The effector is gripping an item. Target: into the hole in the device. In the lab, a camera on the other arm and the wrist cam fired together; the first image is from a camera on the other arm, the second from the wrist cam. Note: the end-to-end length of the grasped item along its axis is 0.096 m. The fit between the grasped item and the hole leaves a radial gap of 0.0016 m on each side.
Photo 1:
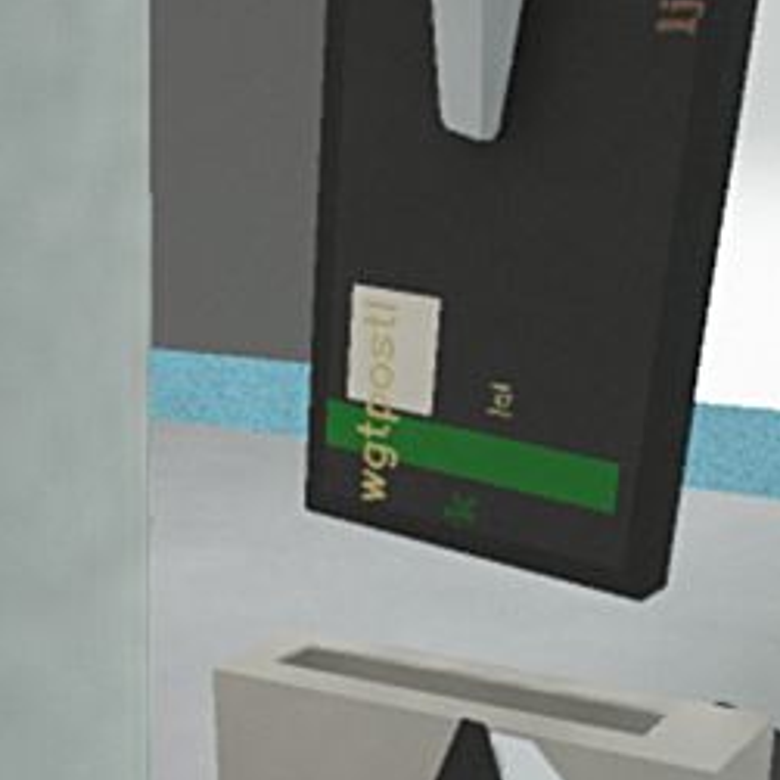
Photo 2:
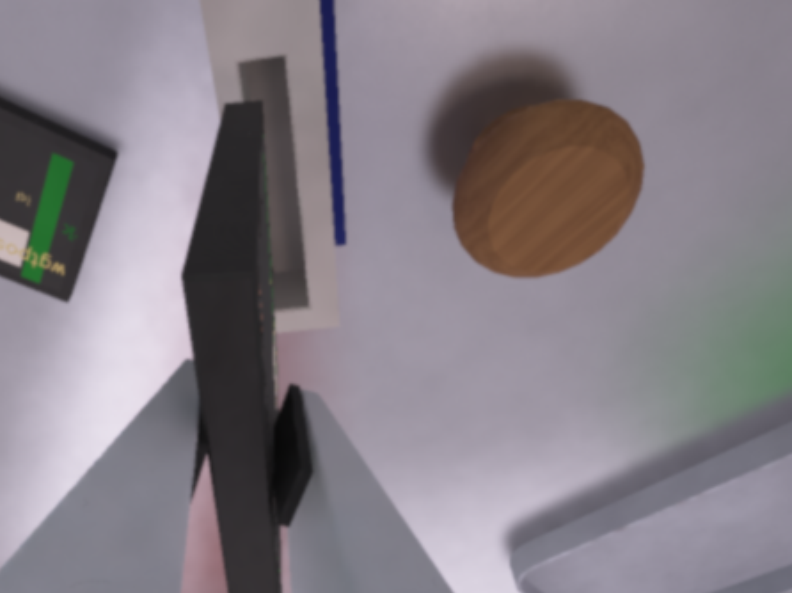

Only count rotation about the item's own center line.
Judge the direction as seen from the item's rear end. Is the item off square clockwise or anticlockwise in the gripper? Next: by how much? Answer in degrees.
Anticlockwise, 21.1°

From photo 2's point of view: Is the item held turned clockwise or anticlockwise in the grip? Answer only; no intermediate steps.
Anticlockwise

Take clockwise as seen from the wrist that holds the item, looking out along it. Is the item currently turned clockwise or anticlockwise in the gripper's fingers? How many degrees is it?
Anticlockwise, 21.1°
